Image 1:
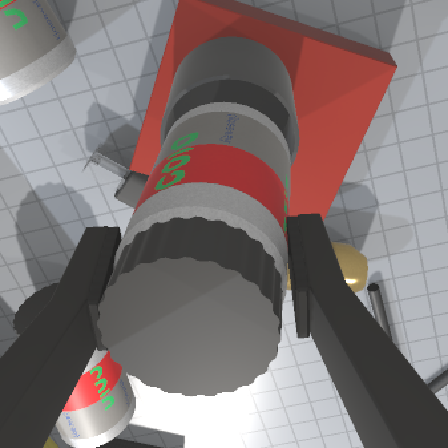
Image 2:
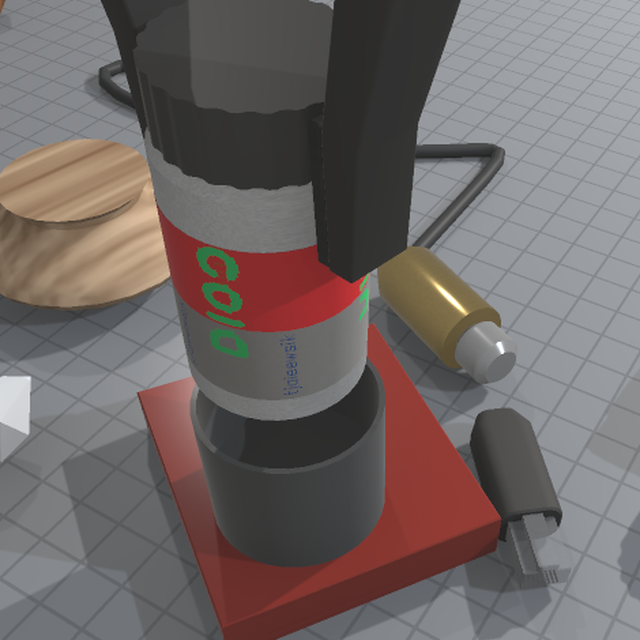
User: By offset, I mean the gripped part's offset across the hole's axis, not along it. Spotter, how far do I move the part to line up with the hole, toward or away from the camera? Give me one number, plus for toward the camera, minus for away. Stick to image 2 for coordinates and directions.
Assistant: -1.0 mm
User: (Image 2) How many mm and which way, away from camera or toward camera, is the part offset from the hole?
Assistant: 1.0 mm toward the camera.
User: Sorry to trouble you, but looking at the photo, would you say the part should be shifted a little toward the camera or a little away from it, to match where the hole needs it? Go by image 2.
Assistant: away
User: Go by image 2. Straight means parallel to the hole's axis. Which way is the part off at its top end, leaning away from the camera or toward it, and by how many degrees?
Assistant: Toward the camera, 4°
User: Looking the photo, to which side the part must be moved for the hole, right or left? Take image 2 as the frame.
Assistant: Right
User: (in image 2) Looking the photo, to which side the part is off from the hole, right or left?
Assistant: Left
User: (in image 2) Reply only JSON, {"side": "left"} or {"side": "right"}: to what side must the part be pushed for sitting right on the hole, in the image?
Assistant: {"side": "right"}
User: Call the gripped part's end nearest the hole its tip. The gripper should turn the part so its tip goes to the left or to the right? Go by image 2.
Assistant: So the tip goes to the right.
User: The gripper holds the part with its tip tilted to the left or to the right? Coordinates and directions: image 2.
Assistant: The tip is tilted to the left.
